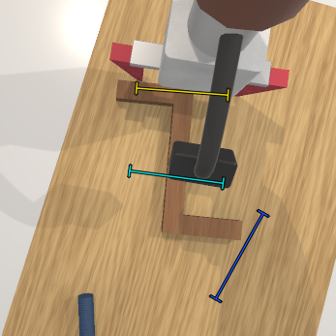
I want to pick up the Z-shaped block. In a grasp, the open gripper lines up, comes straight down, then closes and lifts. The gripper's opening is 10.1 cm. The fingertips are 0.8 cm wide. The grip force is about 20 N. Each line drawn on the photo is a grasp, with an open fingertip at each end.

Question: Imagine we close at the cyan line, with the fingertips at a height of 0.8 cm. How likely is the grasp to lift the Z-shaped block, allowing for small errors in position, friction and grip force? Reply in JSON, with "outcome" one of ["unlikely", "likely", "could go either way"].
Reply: {"outcome": "likely"}
